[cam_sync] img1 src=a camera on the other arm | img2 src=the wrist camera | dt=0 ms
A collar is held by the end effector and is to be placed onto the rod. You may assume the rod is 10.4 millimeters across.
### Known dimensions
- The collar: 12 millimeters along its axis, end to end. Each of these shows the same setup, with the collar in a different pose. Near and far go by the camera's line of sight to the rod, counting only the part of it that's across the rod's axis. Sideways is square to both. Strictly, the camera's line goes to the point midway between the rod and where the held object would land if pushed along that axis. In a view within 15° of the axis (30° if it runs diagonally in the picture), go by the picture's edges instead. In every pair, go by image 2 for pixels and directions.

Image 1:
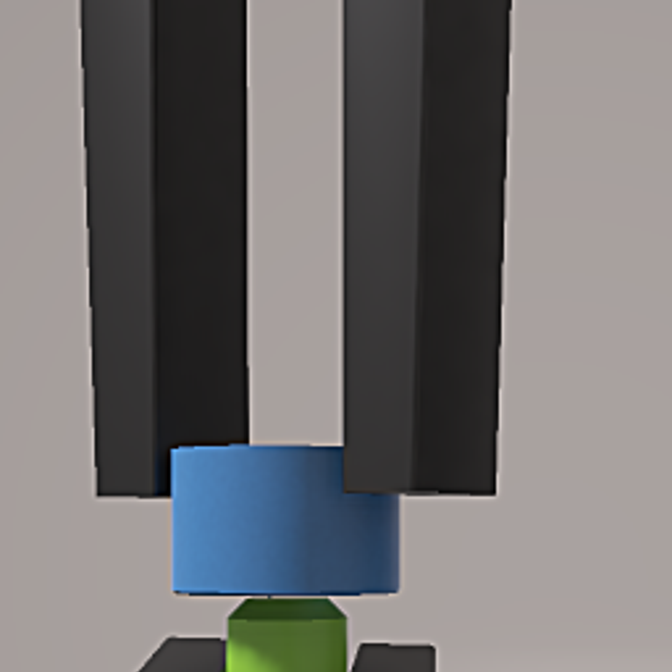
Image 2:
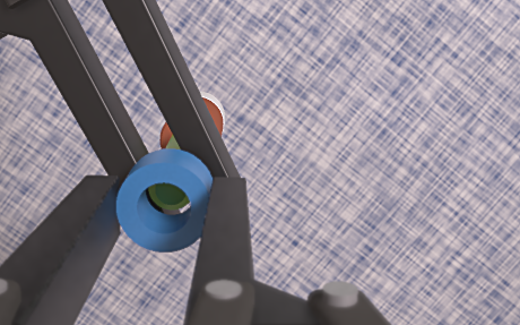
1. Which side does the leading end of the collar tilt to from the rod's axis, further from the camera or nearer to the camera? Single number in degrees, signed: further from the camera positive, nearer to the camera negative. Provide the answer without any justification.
0.0
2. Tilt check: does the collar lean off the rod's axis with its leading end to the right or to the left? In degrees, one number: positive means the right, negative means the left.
0.0
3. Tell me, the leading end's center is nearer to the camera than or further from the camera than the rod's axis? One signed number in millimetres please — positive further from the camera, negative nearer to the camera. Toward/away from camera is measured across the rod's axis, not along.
0.0
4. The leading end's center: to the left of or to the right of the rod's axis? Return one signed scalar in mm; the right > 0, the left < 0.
0.0
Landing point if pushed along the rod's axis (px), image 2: [170, 190]

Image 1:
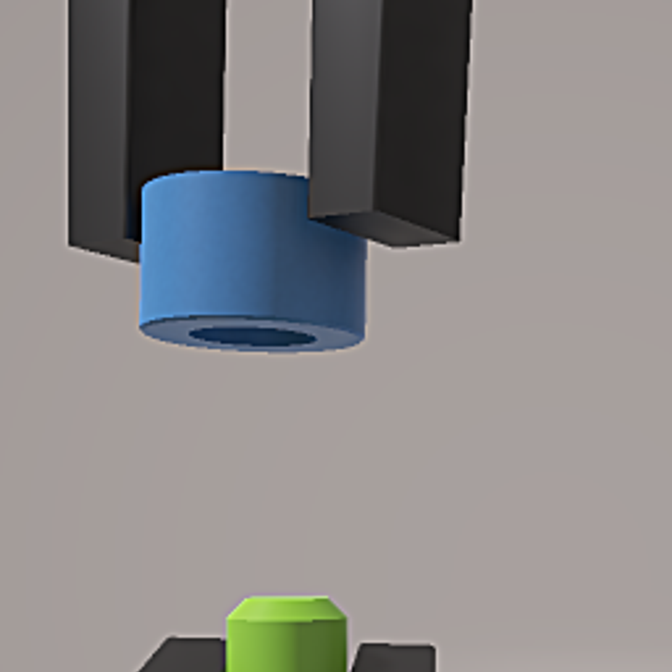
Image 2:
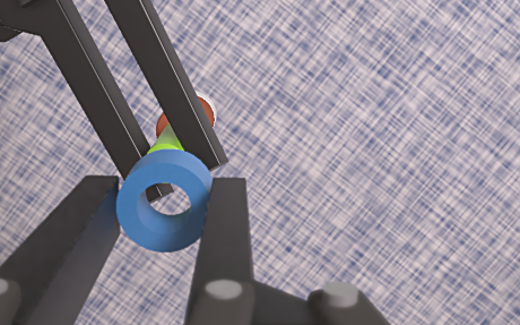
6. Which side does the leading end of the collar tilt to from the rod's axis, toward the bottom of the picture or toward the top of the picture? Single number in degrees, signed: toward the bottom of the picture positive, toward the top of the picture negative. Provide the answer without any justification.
-2.4
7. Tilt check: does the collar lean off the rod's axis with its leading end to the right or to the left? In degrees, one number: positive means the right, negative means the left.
0.0
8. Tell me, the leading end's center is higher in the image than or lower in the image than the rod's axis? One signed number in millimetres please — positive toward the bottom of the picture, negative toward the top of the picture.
+0.8
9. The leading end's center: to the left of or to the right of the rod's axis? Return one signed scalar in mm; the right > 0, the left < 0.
+4.1
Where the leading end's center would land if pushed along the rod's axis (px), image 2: [180, 167]

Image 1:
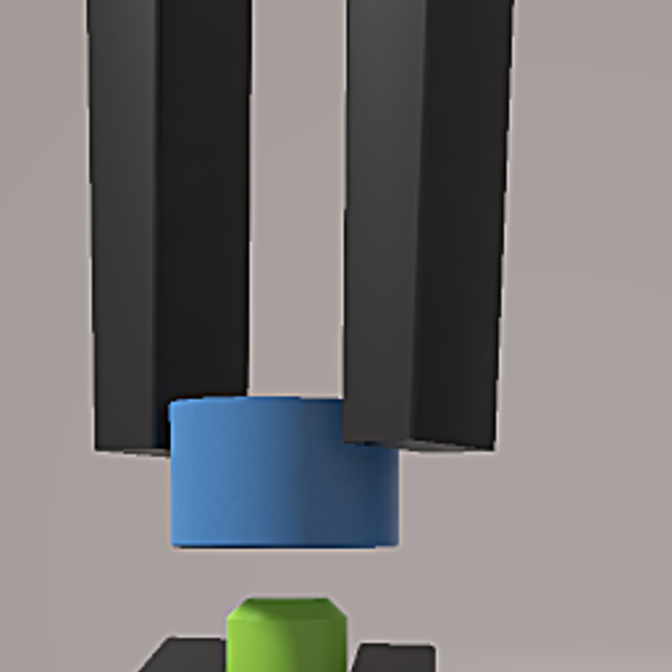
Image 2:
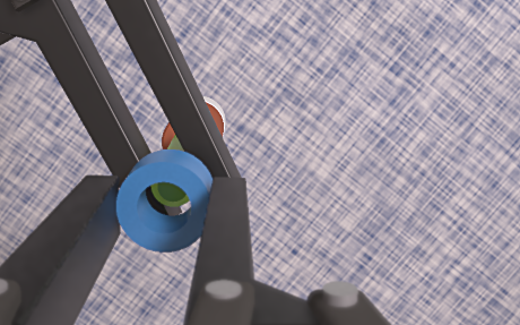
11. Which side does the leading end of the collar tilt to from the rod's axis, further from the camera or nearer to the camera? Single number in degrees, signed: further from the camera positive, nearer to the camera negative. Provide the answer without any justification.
0.0
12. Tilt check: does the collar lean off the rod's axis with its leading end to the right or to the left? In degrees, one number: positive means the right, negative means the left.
+0.1
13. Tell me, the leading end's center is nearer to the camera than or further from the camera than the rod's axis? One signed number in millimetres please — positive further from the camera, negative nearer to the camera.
-0.2
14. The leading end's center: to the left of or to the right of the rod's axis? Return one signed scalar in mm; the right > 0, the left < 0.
-0.1
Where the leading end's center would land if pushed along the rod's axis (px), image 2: [172, 186]

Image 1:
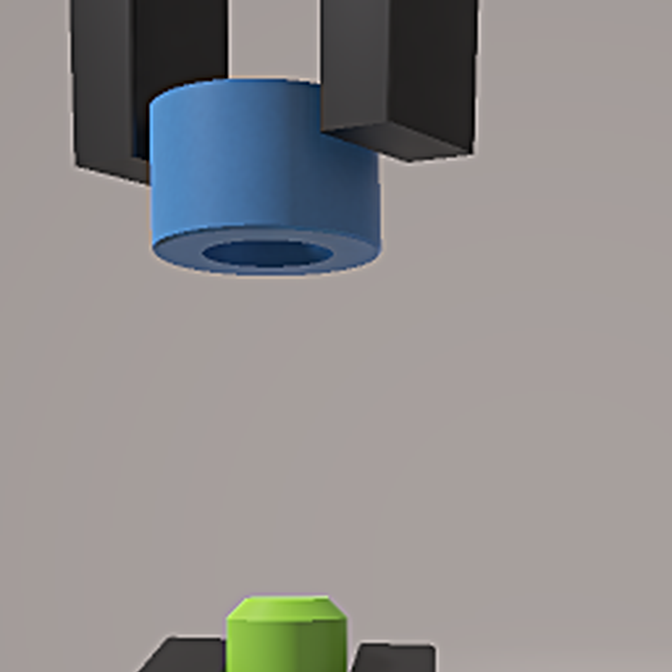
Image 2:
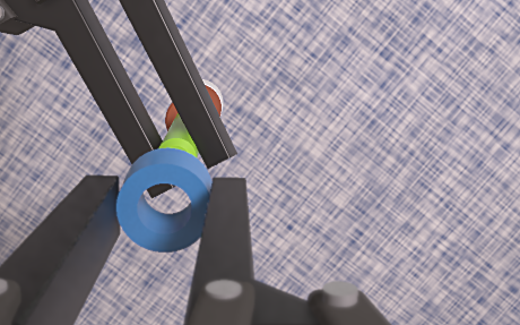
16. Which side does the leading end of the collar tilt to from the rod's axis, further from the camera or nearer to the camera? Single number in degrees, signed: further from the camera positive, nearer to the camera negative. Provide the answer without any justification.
-0.6
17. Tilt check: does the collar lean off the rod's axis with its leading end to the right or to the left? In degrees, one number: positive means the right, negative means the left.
-3.0
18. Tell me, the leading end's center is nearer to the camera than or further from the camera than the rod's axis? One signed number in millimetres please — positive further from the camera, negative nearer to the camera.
-1.1
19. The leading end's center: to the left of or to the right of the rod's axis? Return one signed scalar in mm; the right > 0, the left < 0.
+1.2
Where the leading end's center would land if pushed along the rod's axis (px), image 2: [181, 156]
